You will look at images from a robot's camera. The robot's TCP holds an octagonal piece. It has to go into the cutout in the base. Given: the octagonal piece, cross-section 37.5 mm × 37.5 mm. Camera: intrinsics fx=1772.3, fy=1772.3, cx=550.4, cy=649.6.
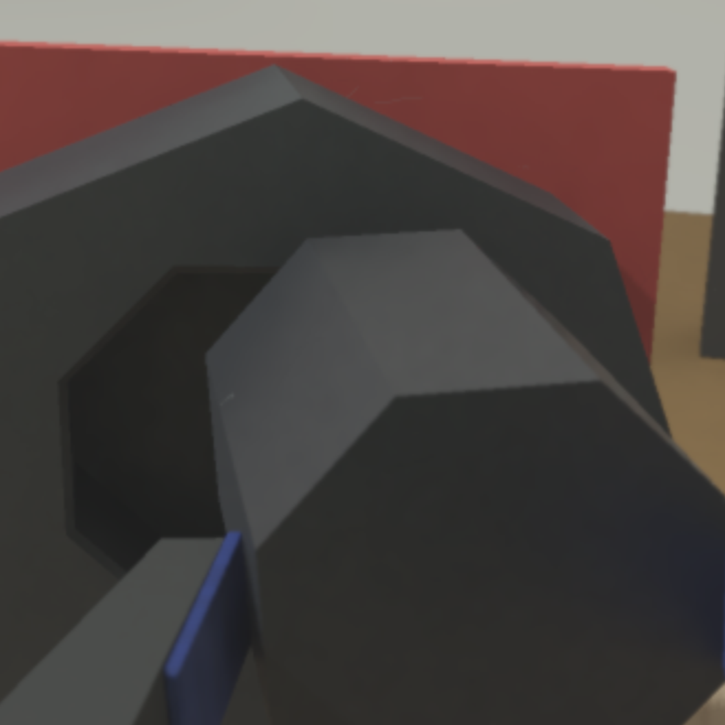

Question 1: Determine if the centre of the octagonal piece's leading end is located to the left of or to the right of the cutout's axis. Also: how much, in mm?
15.3 mm right
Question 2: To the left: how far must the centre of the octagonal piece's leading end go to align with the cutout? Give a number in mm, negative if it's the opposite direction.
+15.3
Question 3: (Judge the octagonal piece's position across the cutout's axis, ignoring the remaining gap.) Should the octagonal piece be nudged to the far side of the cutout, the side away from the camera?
Yes
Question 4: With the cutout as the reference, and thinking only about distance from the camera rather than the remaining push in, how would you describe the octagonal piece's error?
Closer to the camera than the target
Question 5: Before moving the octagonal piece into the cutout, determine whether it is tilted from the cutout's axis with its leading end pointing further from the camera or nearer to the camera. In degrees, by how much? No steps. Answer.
0°
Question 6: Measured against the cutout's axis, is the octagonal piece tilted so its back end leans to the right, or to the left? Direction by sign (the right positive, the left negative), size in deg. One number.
0
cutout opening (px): (259, 456)
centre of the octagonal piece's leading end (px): (393, 413)
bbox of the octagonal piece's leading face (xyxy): [207, 230, 566, 582]
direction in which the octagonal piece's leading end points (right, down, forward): [-0.24, -0.42, 0.88]
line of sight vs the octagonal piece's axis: 20°
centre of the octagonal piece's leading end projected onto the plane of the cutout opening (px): (370, 371)
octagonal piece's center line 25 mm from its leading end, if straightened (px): (436, 494)
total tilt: 0°
